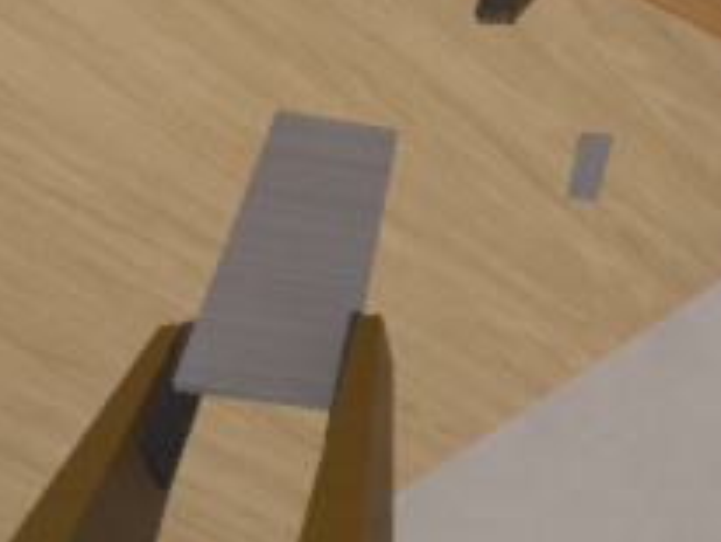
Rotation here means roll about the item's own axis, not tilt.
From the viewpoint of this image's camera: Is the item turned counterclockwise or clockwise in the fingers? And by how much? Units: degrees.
clockwise, 16°
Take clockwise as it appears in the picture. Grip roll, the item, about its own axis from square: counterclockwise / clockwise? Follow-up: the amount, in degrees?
clockwise, 16°
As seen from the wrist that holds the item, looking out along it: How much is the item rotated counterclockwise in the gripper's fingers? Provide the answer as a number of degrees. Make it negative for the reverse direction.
-16
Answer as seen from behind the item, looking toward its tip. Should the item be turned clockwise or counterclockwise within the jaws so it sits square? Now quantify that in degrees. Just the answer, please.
counterclockwise, 16°
